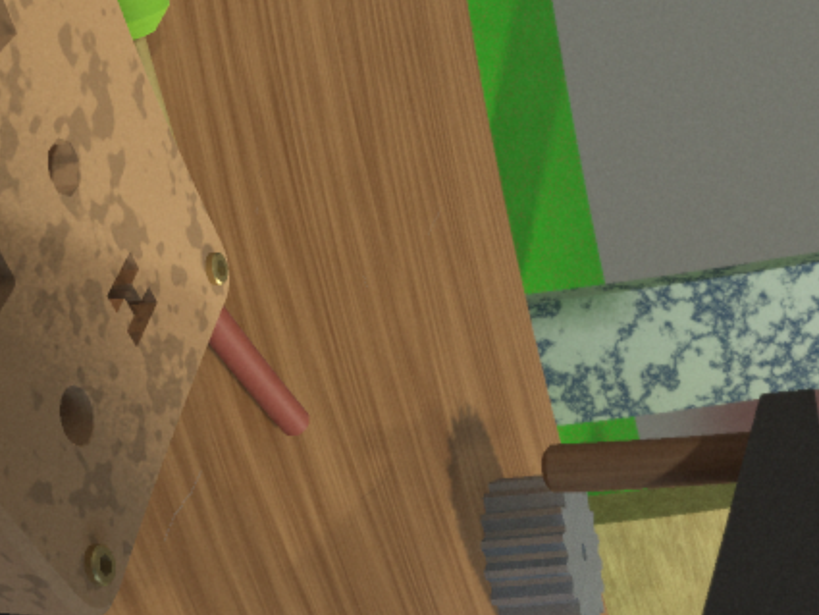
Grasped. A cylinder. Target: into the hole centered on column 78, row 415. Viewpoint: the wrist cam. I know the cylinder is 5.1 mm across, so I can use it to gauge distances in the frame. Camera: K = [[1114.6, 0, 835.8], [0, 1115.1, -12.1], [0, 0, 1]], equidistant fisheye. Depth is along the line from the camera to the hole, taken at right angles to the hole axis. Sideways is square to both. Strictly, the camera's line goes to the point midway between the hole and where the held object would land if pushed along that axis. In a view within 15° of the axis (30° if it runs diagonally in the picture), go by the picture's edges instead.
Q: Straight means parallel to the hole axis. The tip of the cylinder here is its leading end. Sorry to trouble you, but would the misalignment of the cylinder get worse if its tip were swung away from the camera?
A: Yes
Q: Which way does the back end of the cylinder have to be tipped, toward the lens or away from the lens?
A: Away from the lens
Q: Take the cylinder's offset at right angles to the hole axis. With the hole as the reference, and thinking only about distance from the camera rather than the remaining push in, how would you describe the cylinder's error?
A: Further from the camera than the target
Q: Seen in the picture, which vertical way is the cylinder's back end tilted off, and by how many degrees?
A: Down, 3.6°
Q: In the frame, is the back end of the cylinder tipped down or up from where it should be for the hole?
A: down
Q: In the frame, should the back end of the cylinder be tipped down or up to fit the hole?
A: up
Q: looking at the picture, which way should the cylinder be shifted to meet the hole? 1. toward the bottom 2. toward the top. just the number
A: 2
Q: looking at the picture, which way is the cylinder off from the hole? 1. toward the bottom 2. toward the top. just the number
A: 1
